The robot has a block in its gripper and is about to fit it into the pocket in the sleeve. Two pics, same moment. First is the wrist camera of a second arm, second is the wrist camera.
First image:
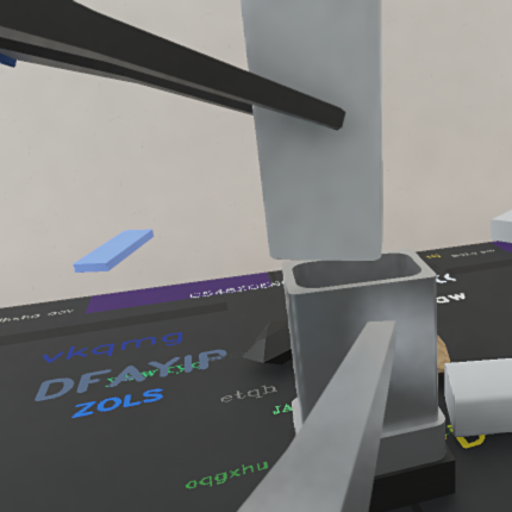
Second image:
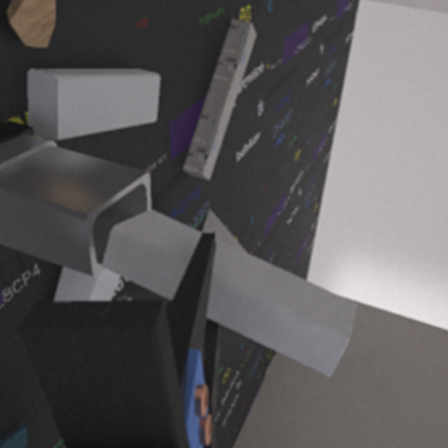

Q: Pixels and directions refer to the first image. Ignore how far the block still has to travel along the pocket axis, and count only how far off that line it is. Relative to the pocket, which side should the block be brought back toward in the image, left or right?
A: Right
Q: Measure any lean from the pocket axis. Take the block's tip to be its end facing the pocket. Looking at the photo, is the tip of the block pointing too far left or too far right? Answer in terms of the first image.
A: It's pointing too far left.
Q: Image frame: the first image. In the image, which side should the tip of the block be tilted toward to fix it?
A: Right
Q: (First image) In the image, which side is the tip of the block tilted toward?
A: Left
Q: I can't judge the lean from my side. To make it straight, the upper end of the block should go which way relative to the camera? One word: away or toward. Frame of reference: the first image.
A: away
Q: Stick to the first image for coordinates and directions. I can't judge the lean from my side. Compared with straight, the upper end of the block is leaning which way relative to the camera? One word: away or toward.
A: toward
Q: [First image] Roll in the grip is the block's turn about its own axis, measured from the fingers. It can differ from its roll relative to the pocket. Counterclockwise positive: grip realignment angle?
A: +16°
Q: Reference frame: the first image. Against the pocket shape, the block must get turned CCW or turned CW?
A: CCW
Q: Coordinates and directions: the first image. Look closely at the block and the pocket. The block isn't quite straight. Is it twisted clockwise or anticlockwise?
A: clockwise
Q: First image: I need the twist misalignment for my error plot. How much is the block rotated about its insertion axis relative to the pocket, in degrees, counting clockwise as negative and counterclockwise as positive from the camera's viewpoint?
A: -16°
